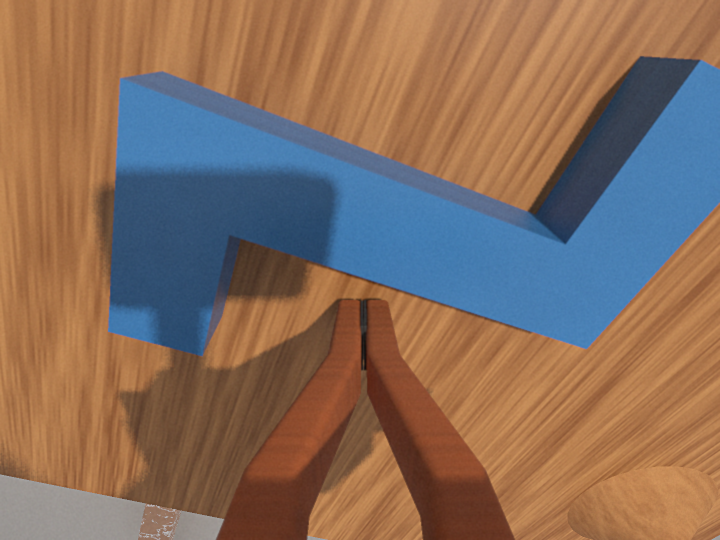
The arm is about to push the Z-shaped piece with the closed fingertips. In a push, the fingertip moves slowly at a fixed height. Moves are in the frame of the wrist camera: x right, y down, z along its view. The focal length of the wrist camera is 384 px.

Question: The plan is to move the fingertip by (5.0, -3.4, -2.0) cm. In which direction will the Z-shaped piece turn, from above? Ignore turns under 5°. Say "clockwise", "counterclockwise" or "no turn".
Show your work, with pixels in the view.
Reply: The push goes from (363, 322) to (526, 221).
In the view, it goes mostly right.
The center of mass is at (395, 223). Projected to the push's height, it's at (393, 215).
The push's line passes below the center of mass.
Pushing right, below the center of mass, turns it counterclockwise.
Answer: counterclockwise

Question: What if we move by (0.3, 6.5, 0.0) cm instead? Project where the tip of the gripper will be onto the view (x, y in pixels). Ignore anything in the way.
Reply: (372, 502)
